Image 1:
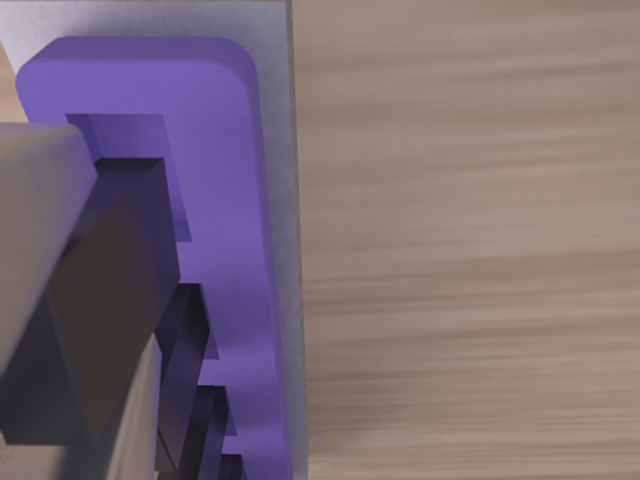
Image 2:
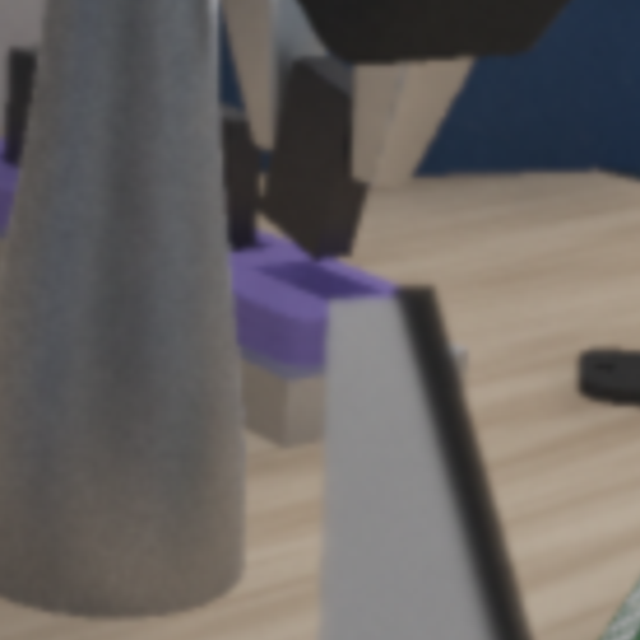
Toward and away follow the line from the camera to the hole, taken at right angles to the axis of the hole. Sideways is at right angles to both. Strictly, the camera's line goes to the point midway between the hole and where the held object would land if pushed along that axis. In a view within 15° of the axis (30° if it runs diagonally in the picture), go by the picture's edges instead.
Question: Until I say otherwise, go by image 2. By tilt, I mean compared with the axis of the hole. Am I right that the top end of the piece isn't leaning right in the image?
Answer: No
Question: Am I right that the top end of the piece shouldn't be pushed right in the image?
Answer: Yes
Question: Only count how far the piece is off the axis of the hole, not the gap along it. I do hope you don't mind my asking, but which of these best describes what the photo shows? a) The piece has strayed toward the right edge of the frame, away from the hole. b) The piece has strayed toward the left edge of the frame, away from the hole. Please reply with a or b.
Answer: b
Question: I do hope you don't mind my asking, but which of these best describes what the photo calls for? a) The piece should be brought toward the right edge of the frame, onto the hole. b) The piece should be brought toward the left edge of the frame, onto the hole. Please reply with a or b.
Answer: a
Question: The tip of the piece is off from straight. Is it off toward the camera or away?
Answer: away
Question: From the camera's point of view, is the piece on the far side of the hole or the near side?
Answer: The near side
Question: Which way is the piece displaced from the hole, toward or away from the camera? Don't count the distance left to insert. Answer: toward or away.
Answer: toward
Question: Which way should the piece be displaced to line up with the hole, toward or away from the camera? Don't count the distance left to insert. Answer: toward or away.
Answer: away
